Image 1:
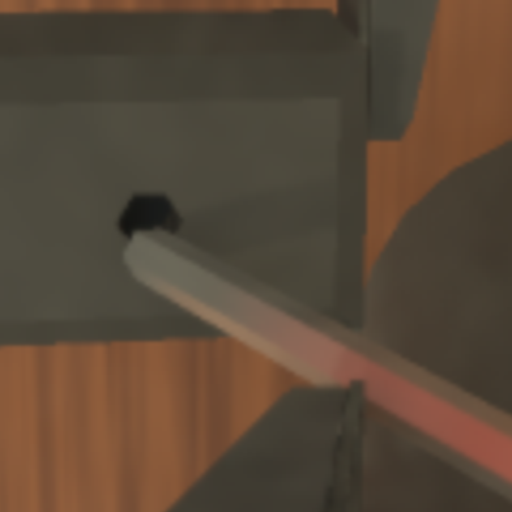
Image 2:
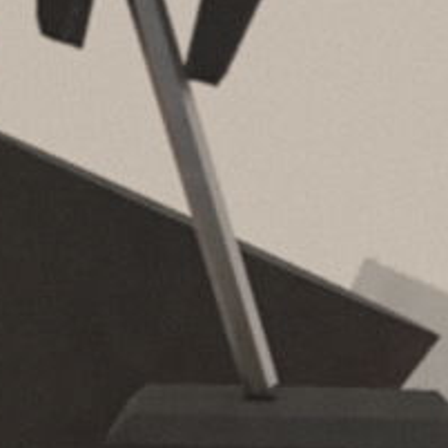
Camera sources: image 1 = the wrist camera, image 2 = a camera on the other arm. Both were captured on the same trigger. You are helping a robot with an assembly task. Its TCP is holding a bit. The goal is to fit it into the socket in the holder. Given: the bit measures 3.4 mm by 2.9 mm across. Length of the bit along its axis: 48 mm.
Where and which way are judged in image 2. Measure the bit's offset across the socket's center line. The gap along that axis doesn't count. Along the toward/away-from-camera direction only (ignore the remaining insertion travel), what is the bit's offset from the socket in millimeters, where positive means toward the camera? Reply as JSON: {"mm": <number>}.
{"mm": -1.7}
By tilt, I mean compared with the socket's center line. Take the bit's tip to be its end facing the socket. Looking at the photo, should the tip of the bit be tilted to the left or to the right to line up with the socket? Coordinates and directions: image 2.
To the left.
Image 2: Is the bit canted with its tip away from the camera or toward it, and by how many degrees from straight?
Tip away from the camera, 2°
